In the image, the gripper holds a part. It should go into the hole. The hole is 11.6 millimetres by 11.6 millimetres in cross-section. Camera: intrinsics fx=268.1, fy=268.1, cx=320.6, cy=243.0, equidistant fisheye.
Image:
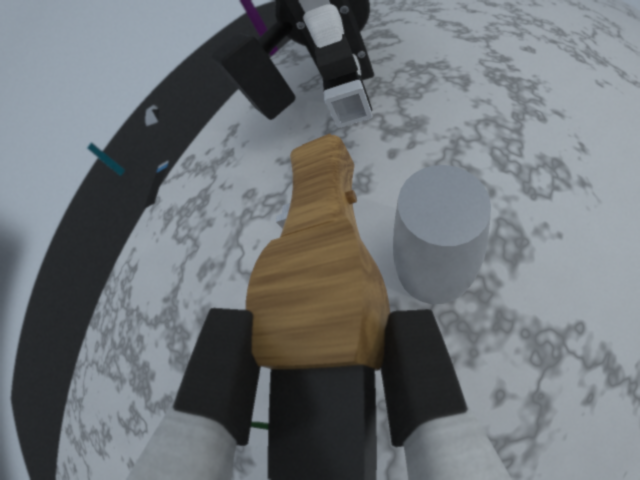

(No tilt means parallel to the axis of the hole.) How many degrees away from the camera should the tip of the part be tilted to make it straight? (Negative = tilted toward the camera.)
-4°

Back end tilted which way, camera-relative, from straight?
Toward the camera.

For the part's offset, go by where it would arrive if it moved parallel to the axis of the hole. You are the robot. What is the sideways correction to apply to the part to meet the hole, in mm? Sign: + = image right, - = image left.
+11 mm

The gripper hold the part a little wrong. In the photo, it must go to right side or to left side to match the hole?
Right side

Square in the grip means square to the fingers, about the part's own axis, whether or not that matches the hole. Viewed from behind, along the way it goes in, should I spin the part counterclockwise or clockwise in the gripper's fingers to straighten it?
clockwise
